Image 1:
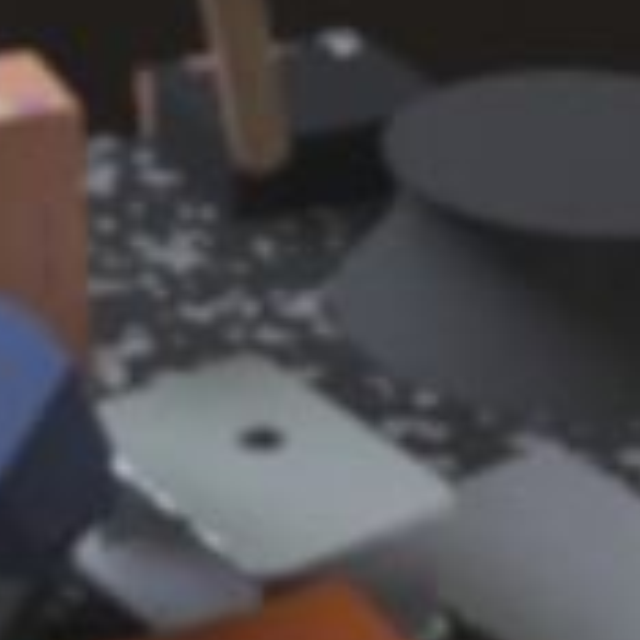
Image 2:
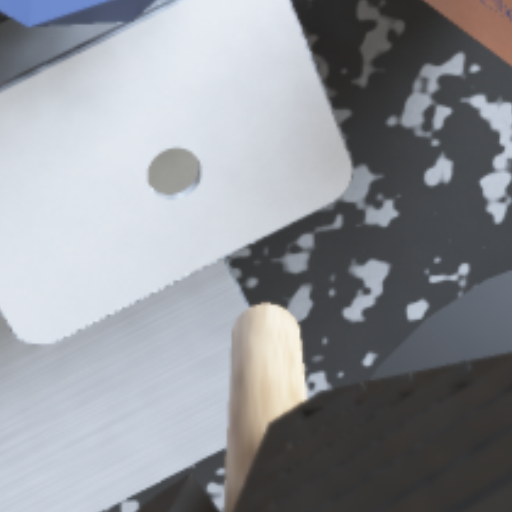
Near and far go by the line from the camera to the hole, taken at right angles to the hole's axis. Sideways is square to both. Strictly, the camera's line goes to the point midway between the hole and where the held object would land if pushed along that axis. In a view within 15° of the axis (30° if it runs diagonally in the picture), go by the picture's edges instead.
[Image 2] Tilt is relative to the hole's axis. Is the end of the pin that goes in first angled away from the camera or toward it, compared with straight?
away
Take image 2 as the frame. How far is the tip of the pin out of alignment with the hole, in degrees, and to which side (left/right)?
8.5 degrees, right
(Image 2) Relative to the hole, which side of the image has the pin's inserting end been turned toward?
Right
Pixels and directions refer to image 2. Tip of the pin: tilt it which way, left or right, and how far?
8.5° to the left
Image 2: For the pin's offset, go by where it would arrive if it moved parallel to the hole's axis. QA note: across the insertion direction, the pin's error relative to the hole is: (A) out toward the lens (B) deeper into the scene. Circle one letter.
A
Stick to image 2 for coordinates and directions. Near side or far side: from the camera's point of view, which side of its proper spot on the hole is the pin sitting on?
Near side
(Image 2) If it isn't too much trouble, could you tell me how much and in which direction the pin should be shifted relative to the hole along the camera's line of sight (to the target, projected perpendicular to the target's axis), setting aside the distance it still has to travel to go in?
1 mm away from the camera
